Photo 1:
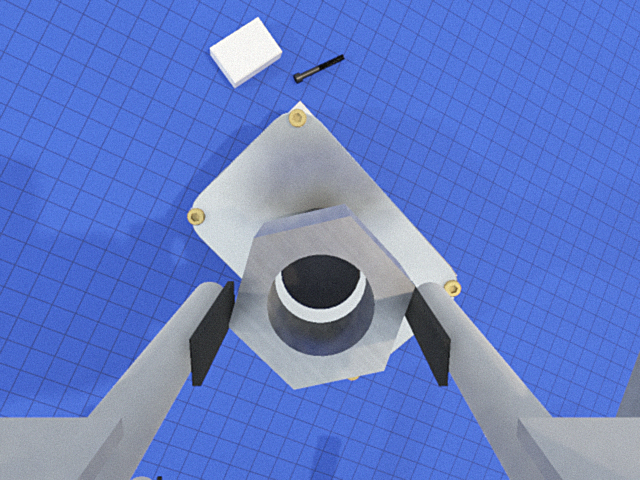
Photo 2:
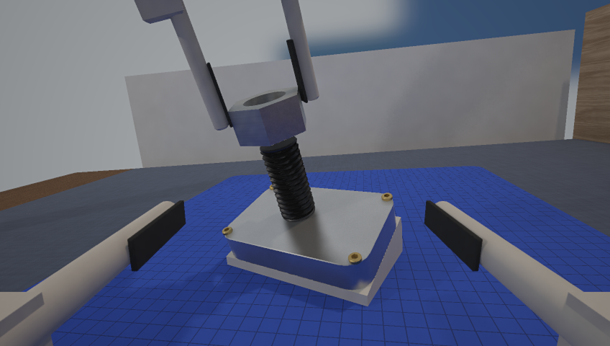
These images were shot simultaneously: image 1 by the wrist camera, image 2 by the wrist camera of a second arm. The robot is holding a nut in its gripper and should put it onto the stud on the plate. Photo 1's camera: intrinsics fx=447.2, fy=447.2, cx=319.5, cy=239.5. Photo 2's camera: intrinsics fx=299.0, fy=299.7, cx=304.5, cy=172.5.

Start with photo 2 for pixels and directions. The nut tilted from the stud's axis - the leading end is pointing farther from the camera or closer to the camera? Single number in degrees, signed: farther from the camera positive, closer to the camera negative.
0
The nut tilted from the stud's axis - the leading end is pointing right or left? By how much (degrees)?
0 deg
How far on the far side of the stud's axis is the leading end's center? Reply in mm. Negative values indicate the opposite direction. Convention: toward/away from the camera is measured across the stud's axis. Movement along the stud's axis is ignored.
-0.1
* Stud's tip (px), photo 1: (320, 273)
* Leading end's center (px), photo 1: (320, 280)
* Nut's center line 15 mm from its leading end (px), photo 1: (320, 298)
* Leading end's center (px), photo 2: (274, 132)
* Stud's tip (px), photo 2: (277, 142)
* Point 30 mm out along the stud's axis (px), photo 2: (262, 92)
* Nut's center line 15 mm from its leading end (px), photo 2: (267, 107)
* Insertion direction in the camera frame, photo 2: [0.24, 0.86, 0.44]
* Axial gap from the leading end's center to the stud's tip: 6.5 mm
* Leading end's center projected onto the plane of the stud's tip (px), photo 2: (277, 142)
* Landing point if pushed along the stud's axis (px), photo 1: (320, 273)
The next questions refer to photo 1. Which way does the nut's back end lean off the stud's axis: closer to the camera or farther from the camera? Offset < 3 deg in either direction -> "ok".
ok
